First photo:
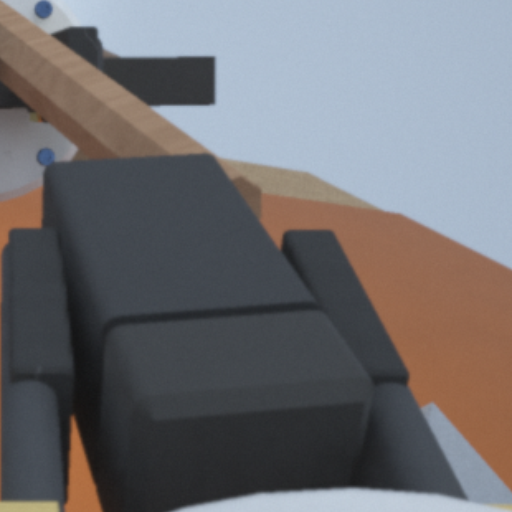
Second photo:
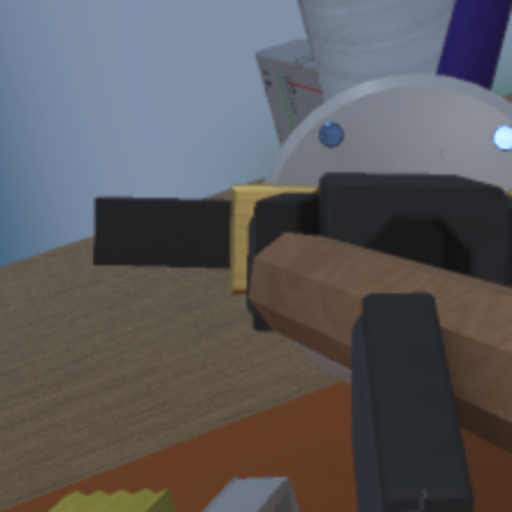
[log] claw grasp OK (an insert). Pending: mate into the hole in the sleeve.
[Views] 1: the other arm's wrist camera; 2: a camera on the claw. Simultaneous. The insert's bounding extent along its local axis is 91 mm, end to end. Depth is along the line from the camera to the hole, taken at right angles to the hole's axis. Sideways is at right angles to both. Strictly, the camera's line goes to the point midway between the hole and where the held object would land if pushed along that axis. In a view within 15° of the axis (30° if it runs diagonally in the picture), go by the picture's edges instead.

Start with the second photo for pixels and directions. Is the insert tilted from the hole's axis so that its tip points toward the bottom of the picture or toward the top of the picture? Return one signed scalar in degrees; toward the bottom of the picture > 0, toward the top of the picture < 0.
-1
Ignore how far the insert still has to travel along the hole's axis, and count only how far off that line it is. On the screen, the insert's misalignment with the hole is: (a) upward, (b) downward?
(b) downward
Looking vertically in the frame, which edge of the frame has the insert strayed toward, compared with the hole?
The bottom edge
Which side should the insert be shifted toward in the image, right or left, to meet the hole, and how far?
Right, 17 mm
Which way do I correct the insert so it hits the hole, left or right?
right
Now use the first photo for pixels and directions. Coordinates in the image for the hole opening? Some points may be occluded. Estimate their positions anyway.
(125, 232)
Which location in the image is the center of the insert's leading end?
(226, 217)
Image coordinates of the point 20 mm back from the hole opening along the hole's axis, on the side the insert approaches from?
(96, 170)
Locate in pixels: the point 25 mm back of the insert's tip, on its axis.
(143, 151)
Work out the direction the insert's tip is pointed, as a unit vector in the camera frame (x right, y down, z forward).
[0.40, 0.40, -0.82]
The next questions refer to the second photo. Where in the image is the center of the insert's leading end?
(297, 282)
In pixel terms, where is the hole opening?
(417, 274)
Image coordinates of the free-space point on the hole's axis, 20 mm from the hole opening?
(431, 289)
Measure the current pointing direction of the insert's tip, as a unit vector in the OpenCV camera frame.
[-0.29, -0.02, 0.96]
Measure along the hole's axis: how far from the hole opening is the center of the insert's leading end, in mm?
4 mm
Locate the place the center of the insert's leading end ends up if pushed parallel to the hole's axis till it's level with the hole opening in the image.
(296, 279)
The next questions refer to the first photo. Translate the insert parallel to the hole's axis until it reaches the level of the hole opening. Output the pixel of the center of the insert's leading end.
(235, 231)
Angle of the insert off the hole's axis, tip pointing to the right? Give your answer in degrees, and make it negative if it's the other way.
14
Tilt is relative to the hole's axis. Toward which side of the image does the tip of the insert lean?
Right
